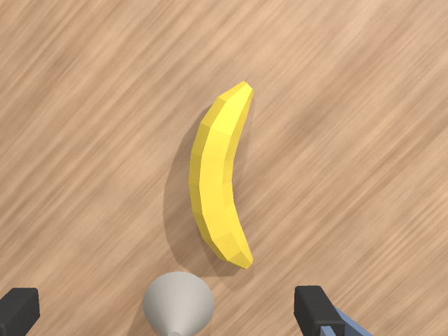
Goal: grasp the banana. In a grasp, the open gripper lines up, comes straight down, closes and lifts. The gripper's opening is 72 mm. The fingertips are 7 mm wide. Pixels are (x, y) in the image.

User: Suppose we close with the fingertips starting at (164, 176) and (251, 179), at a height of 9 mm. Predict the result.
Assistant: It's held firmly, and lifts cleanly.
